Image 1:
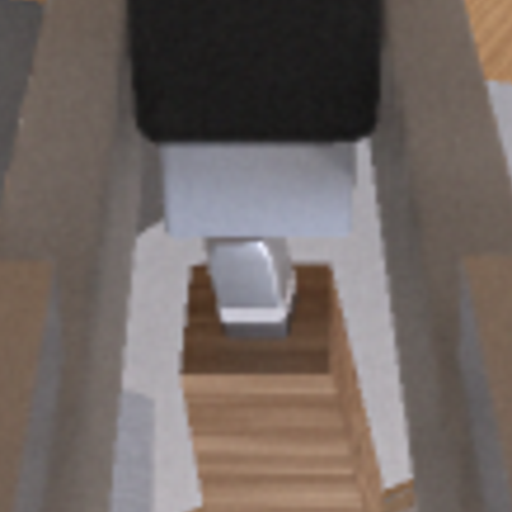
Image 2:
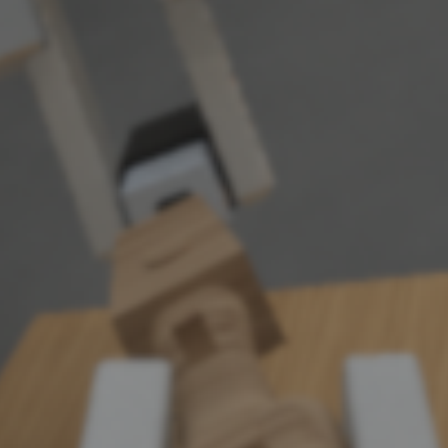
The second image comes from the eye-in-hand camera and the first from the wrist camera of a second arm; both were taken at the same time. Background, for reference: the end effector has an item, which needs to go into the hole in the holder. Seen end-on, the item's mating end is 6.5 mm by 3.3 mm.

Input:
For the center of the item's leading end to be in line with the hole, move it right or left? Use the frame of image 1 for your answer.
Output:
Right
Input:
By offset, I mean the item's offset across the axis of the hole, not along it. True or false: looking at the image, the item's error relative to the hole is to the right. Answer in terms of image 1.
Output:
False
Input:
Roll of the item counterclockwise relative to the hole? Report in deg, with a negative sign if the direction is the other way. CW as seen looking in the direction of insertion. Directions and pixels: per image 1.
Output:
4
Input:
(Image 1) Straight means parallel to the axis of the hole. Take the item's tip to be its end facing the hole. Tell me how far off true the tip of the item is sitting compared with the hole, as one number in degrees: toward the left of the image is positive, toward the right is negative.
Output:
7°
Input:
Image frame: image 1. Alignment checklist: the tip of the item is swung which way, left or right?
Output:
left
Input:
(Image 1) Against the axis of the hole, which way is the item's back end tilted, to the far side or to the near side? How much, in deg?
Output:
0°
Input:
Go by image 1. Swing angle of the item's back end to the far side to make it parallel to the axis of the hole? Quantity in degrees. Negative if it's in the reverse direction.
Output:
0
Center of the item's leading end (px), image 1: (238, 227)
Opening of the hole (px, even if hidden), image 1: (257, 173)
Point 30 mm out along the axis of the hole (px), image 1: (261, 412)
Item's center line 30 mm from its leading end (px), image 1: (286, 453)
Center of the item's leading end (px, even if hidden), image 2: (164, 223)
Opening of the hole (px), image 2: (175, 207)
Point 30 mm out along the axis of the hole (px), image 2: (169, 278)
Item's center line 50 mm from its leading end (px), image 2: (206, 350)
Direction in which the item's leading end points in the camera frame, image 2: [-0.16, 0.01, 0.99]
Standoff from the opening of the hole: 6 mm
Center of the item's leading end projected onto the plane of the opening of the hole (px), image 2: (166, 211)
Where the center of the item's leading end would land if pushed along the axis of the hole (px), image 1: (237, 174)
